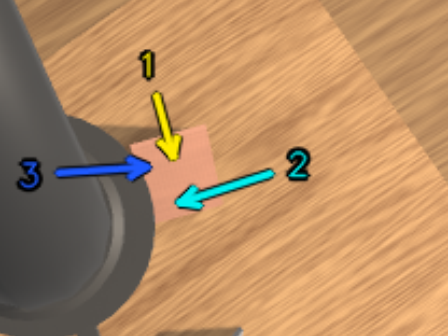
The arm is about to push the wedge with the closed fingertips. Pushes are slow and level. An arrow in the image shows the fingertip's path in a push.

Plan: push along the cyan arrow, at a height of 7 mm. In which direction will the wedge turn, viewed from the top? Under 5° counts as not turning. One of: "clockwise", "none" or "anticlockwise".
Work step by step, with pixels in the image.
The push goes from (270, 173) to (180, 202).
In the image, it goes mostly left.
The center of mass is at (174, 164).
The push's line passes below the center of mass.
Pushing left, below the center of mass, turns it clockwise.
Answer: clockwise
